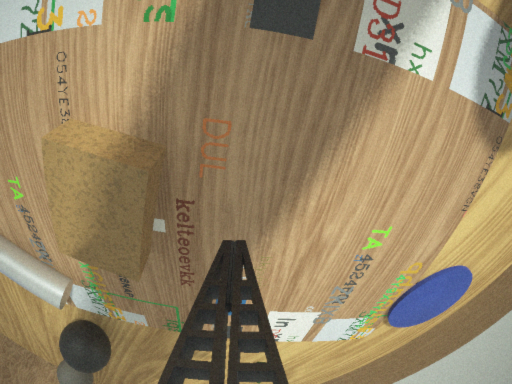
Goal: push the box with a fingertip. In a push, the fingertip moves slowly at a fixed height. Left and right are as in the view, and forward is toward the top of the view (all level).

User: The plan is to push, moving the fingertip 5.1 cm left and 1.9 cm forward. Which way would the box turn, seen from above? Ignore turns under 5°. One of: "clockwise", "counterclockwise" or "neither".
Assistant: neither

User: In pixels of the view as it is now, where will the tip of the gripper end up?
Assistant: [128, 214]
